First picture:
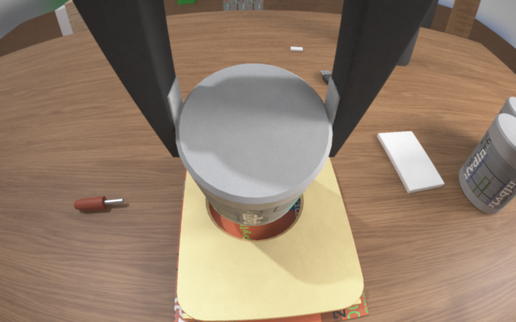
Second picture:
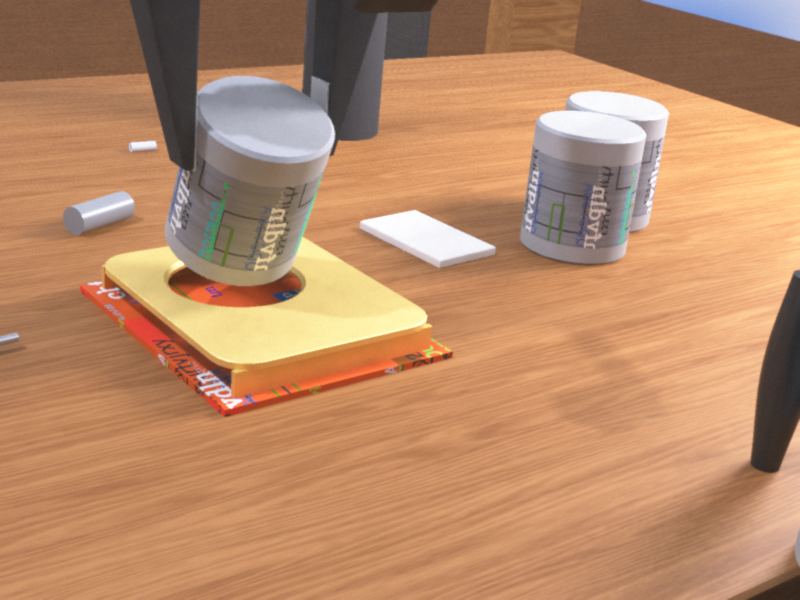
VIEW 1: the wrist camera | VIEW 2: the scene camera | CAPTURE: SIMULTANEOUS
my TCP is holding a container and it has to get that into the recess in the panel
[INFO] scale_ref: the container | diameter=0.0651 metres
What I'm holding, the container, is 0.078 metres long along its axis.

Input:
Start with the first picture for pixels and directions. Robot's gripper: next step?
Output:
Swing the container's top 21° away from the camera, pivoting on its leading end. Shift the container 1.7 mm right and 3.7 mm towards the camera. Then guide it straight in.
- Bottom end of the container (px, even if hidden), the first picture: (252, 177)
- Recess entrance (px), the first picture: (254, 196)
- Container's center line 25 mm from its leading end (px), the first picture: (252, 165)
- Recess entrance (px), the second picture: (235, 278)
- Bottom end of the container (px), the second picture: (230, 243)
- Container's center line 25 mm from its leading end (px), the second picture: (241, 204)
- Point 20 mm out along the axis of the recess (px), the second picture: (237, 241)
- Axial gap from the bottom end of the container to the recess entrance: 17.6 mm
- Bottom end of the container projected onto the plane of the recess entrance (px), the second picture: (229, 276)
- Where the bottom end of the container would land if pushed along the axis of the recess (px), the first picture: (252, 192)
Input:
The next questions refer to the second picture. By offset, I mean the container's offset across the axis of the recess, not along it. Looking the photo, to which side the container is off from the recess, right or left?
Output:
Left
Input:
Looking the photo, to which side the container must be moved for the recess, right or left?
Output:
Right
